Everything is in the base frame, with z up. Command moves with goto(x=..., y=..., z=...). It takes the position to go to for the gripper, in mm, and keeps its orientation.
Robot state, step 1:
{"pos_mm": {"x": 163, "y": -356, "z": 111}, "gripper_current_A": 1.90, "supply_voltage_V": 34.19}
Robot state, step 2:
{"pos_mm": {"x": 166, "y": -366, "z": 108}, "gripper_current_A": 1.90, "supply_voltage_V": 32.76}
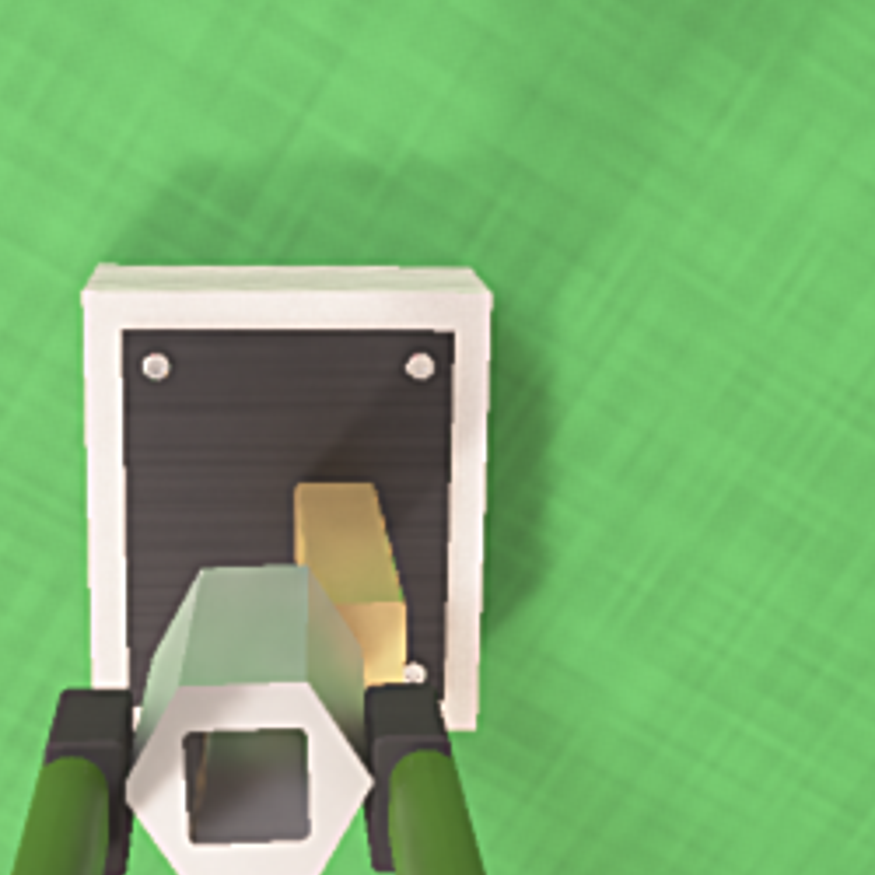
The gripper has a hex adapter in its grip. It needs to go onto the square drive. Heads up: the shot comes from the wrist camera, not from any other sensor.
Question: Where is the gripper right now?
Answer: {"x": 166, "y": -366, "z": 108}
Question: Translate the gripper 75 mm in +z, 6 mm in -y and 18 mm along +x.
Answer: goto(x=184, y=-372, z=183)
